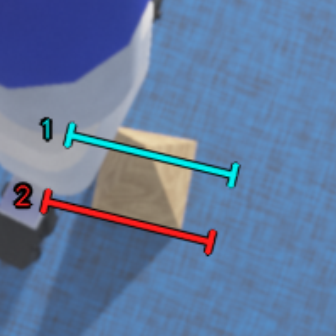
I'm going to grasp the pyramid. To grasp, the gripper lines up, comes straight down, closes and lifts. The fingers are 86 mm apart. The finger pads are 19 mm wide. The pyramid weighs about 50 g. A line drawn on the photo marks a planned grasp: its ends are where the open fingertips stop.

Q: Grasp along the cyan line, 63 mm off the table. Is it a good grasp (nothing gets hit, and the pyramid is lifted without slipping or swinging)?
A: Yes.
